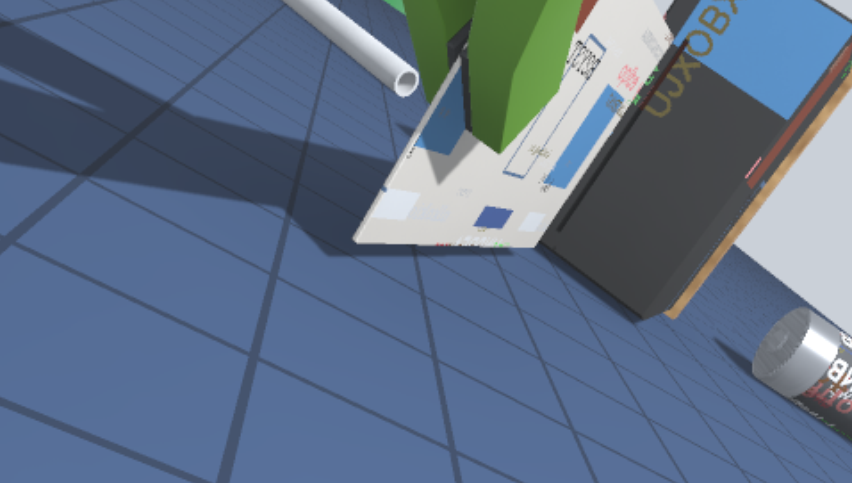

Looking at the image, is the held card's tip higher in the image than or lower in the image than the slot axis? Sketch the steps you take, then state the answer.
Tip at (599, 147), slot at (619, 139)
Gap along the axis ≈ 21.5 mm
Pushed straight in, it lands at (618, 157)
Its miss has a component of 17.8 px toward the bottom of the picture
Scale that way ≈ 4.16 px/mm
Offset = 17.8 / 4.16 = 4.3 mm
Answer: Lower
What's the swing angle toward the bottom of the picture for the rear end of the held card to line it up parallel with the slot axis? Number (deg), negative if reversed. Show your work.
Tip at (599, 147)
50 mm back along its center line: (535, 111)
If it were straight, that would be at (534, 111)
The difference has a component of 0.3 px toward the bottom of the picture
At about 6.16 px/mm, that's 0.3 / 6.16 = 0.0 mm
Its rear end leans asin(0.0 / 50) = 0° that way
Answer: 0
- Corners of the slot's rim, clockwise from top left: (682, 41), (687, 44), (561, 230), (557, 227)
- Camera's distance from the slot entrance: 21.9 cm
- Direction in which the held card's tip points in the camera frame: [0.33, -0.16, 0.93]
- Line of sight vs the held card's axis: 14°
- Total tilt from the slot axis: 0°
